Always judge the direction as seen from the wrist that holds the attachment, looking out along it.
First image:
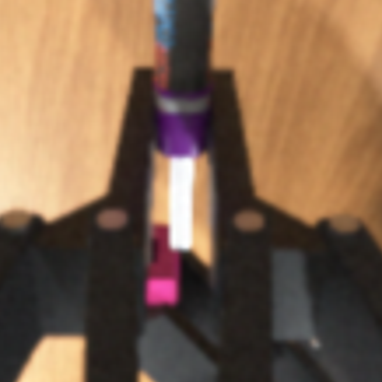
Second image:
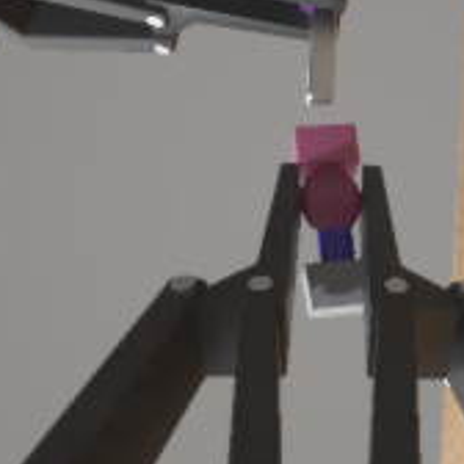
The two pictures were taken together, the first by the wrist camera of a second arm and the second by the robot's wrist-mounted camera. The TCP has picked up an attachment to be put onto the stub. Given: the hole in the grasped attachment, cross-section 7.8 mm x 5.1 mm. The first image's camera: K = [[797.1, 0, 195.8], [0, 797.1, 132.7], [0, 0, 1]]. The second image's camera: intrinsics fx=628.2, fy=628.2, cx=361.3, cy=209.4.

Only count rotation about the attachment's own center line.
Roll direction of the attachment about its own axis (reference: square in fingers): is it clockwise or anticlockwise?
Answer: Clockwise
